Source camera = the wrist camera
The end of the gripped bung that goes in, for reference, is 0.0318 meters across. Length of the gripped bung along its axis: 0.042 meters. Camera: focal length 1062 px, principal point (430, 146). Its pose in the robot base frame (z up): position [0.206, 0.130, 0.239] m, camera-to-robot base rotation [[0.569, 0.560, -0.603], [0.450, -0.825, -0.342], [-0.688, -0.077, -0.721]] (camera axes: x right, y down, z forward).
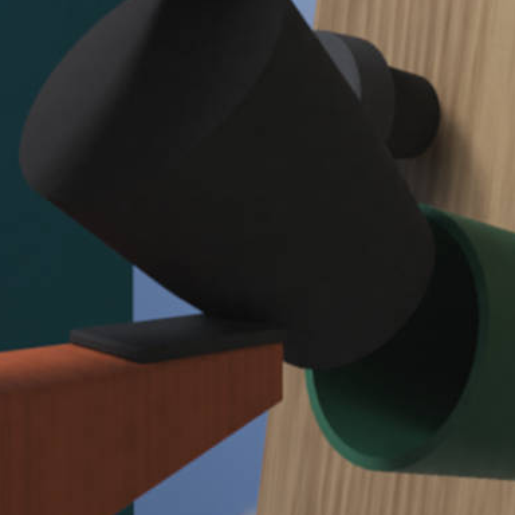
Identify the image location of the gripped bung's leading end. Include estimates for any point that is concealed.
(344, 278)
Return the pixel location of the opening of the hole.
(389, 332)
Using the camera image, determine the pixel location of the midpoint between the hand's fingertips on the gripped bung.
(249, 146)
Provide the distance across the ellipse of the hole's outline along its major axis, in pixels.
246 px
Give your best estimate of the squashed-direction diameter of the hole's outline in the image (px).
163 px
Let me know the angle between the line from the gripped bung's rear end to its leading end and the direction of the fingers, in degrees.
39°
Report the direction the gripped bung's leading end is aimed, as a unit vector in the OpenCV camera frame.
[0.45, 0.61, 0.66]
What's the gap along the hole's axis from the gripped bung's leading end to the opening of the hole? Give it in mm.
7.4 mm
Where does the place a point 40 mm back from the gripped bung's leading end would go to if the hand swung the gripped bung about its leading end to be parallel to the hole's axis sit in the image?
(63, 214)
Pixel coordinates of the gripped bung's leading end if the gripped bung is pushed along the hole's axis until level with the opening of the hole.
(385, 287)
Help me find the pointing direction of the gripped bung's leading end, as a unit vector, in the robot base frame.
[0.20, -0.53, -0.83]
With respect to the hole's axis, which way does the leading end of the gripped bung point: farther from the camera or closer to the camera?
Farther
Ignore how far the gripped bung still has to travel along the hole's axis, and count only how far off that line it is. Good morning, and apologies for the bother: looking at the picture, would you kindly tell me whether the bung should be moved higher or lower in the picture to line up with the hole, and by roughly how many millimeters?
Lower, by 5.8 mm
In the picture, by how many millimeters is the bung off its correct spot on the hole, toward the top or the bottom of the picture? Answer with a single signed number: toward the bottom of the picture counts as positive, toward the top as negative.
-5.8 mm
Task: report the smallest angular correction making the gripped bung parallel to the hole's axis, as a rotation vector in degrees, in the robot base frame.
[24, 5, 3]
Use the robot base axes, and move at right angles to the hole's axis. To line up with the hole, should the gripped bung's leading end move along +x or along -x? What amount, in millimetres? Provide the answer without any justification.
+x, 5.2 mm
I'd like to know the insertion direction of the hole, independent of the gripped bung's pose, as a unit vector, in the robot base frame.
[0.14, -0.13, -0.98]
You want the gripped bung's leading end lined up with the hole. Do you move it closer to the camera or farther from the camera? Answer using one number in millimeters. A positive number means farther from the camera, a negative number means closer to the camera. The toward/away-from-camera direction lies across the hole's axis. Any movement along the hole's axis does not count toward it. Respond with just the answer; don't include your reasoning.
-2.6
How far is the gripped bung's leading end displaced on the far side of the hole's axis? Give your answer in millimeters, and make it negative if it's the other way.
2.6
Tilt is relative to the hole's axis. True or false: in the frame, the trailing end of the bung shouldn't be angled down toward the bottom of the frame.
False
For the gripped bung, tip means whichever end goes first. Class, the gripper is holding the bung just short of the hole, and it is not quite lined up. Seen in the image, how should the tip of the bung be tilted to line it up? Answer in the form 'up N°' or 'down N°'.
up 23°
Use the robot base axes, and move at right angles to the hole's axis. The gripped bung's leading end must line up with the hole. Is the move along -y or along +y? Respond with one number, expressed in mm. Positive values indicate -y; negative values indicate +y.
3.5
